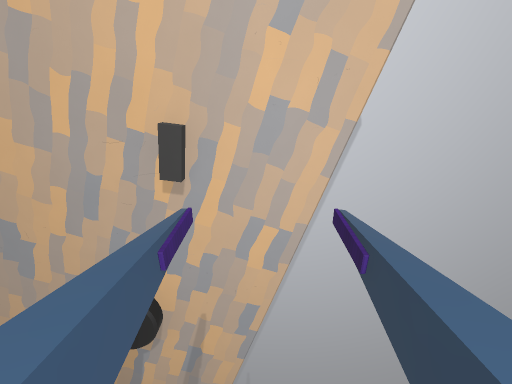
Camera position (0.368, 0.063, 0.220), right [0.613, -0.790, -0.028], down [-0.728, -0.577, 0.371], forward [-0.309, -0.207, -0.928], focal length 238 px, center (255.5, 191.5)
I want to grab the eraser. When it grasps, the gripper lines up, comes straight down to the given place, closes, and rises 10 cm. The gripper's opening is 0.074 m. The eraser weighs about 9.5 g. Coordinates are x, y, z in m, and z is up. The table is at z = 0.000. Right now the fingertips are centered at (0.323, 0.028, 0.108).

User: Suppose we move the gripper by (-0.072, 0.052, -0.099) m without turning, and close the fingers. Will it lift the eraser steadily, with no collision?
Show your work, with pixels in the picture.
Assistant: Open fingertips: (136, 189) and (212, 190)
Their height above the table: 0.009 m
Way in: clear.
Between the pads: nothing. They close 0.004 m to the side of it.
Answer: No.

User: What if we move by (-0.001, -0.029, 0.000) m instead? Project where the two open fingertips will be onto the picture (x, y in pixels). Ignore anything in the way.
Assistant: (235, 244) and (370, 245)

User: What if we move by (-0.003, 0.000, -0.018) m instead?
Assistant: (198, 203) and (321, 204)

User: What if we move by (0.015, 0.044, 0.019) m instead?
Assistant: (106, 147) and (291, 147)
